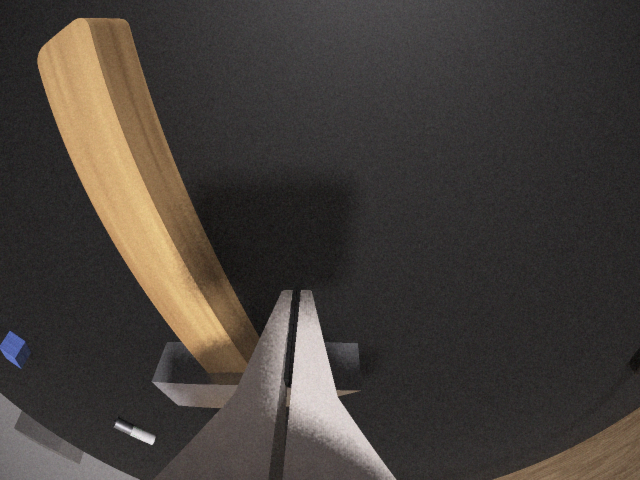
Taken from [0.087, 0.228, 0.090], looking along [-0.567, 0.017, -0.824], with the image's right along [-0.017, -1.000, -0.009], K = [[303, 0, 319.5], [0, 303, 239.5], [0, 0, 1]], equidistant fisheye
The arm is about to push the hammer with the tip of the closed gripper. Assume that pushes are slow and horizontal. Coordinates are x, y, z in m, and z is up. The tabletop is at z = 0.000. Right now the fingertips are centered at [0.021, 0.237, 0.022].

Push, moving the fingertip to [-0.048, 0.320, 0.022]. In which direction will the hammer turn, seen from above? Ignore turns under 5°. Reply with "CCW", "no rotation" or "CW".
CCW
